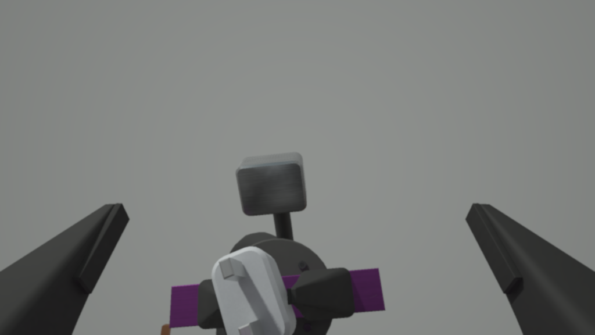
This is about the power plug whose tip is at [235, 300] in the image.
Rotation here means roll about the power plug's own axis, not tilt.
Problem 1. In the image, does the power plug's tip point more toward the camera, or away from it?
toward
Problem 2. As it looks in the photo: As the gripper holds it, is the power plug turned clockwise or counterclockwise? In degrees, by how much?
counterclockwise, 17°
